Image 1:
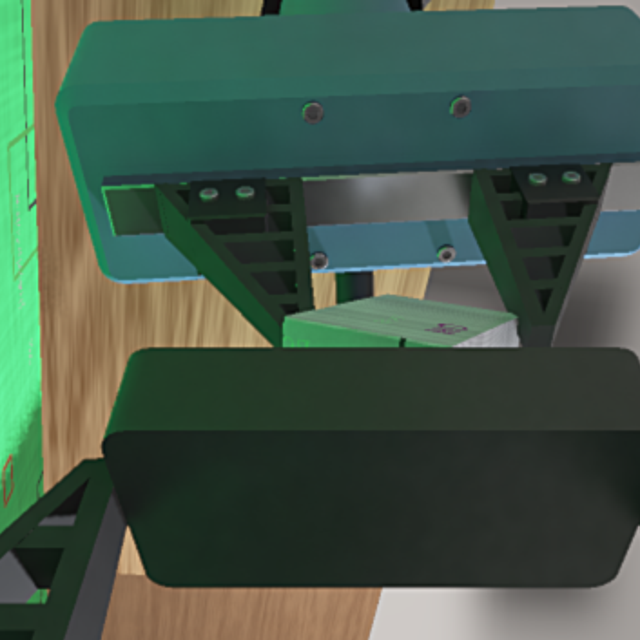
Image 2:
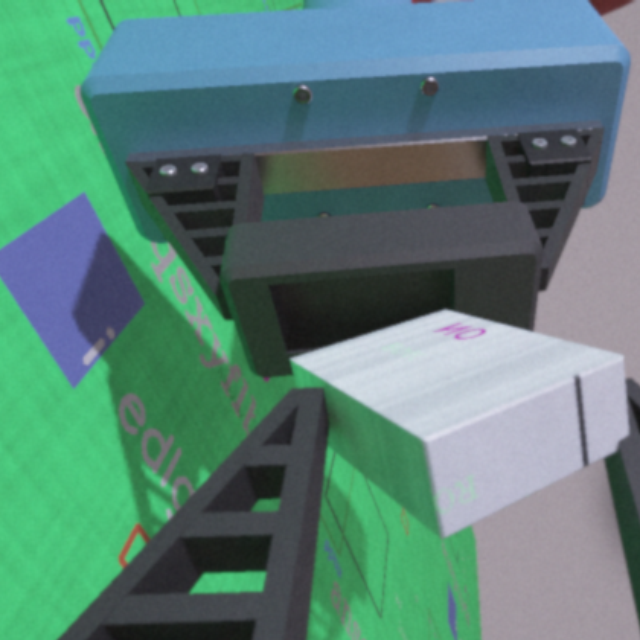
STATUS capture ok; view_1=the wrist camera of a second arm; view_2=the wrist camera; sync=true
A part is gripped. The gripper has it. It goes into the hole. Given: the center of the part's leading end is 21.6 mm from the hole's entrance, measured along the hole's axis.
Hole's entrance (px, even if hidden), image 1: (348, 438)
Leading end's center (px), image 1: (360, 369)
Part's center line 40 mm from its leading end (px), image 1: (441, 336)
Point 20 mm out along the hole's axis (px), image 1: (349, 347)
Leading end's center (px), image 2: (378, 367)
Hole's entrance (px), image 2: (367, 312)
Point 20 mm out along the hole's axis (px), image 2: (372, 383)
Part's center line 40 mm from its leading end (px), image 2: (514, 431)
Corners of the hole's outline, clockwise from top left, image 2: (268, 284), (455, 268), (455, 337), (286, 353)
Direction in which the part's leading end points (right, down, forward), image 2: [-0.52, -0.20, 0.83]
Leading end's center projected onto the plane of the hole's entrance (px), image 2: (372, 289)
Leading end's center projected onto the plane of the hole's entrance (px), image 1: (360, 466)
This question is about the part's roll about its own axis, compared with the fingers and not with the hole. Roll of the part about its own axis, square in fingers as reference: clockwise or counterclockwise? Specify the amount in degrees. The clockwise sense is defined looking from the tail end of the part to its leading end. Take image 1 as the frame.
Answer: Counterclockwise, 9°
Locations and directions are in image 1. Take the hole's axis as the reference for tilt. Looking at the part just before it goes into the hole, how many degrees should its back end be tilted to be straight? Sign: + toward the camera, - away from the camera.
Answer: +30°
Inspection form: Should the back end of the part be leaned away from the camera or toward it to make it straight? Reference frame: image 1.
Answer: The back end should be leaned 30° toward the camera.
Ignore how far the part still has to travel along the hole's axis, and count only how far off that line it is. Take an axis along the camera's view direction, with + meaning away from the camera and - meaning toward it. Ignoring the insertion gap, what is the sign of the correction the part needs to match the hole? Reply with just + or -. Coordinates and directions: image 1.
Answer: -
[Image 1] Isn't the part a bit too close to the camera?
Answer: No
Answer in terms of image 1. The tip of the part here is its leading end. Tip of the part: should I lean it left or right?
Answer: Right.
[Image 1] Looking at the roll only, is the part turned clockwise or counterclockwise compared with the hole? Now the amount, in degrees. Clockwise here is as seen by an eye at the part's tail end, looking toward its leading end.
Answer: Clockwise, 1°
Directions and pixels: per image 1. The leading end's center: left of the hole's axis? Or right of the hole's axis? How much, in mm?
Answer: Right, 2 mm
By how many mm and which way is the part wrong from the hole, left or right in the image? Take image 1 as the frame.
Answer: 2 mm right
